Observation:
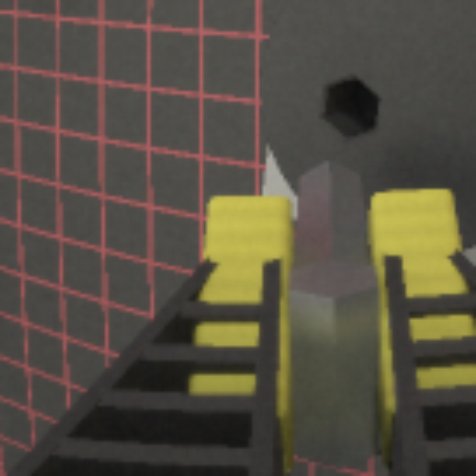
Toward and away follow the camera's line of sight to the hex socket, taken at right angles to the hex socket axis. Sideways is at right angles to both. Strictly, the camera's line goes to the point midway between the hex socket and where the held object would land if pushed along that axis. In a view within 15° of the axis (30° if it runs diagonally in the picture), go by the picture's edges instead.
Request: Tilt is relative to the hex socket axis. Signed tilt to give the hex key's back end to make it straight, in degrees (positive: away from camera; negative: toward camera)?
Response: +22°

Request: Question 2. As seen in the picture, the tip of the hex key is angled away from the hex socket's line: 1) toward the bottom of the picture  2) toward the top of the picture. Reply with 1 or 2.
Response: 2

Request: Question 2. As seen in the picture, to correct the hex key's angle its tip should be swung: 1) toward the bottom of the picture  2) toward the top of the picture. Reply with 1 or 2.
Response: 1

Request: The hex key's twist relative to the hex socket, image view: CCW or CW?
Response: CCW

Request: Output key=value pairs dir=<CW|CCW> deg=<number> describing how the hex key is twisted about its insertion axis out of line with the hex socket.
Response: dir=CCW deg=9

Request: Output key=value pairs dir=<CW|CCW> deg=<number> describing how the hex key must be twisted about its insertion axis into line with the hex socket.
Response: dir=CW deg=9

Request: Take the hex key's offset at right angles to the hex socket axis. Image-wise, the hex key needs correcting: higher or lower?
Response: Higher
